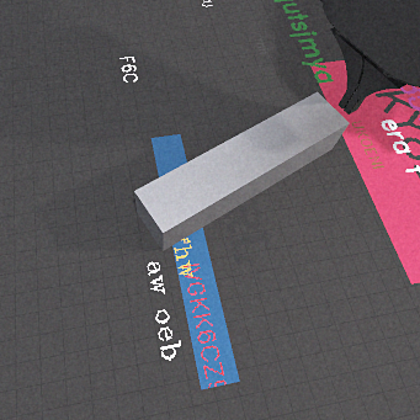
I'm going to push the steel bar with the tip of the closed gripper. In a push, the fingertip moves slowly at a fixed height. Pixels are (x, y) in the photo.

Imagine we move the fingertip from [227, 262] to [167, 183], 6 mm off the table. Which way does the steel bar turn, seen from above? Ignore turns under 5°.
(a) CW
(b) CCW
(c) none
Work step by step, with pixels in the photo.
In the photo, it goes mostly up.
The center of mass is at [243, 167]. Projected to the push's height, it's at [241, 174].
The push's line passes left of the center of mass.
Pushing up, left of the center of mass, turns it clockwise.
Answer: a
